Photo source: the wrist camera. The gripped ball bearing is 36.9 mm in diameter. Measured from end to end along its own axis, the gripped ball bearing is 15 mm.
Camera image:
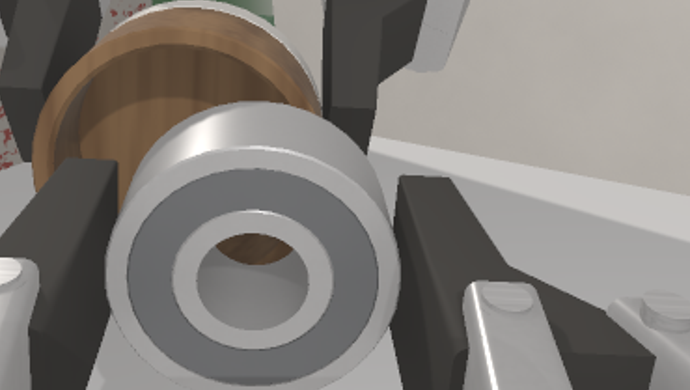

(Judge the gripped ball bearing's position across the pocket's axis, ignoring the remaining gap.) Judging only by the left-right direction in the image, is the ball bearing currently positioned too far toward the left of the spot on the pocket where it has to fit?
No
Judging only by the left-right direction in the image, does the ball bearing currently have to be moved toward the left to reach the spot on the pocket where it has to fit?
Yes
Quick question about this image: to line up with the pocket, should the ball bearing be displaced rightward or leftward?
It should be displaced leftward.
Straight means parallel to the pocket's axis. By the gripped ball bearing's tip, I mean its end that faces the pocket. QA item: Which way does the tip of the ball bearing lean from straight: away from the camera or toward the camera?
The tip leans 4° toward the camera.
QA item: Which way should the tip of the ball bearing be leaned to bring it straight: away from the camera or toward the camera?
The tip should be leaned 4° away from the camera.
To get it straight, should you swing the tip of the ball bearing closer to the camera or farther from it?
farther
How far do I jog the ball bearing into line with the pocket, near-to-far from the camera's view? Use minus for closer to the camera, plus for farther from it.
-2.3 mm
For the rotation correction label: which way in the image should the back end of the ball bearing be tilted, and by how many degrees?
Left, 2°
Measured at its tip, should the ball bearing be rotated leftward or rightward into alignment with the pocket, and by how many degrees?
Rightward, 2°
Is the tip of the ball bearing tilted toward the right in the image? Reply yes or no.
no
